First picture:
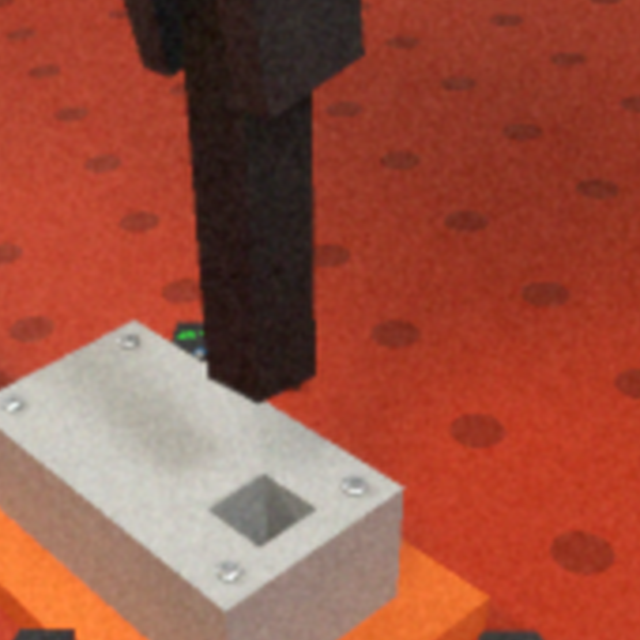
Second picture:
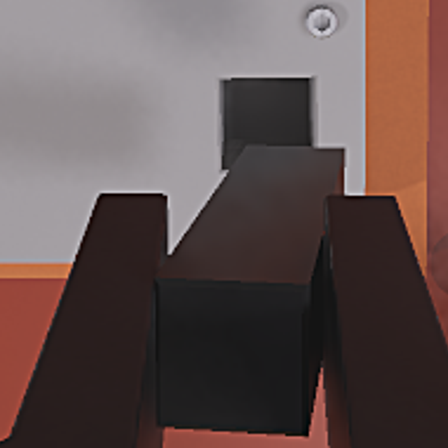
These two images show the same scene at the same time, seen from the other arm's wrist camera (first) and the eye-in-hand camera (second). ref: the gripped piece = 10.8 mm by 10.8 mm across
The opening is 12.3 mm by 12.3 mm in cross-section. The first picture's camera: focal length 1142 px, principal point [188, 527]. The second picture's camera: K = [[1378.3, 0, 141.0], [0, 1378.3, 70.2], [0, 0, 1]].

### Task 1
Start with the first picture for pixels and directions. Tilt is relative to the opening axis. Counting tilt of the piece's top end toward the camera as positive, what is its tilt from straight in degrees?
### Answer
-8°
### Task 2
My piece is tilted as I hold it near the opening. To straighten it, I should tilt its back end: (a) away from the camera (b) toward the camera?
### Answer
b
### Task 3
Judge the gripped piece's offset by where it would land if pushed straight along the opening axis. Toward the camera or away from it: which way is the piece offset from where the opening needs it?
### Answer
Toward
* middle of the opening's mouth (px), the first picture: [262, 507]
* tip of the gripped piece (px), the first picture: [261, 379]
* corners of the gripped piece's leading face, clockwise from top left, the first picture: [211, 380], [264, 356], [311, 379], [258, 404]
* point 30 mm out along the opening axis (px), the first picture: [254, 350]
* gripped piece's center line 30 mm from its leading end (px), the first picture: [251, 167]
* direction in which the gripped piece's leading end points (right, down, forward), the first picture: [0.08, 0.81, 0.58]
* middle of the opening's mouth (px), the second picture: [267, 124]
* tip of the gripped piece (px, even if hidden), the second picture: [295, 193]
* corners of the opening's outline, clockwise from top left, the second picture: [219, 79], [314, 77], [315, 169], [220, 170]
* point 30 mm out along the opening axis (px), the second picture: [270, 189]
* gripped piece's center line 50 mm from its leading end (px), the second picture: [245, 320]
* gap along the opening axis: 27 mm
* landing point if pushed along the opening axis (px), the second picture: [289, 134]
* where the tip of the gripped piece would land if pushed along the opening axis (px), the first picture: [267, 520]
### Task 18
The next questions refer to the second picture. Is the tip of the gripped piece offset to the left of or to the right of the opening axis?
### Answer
right
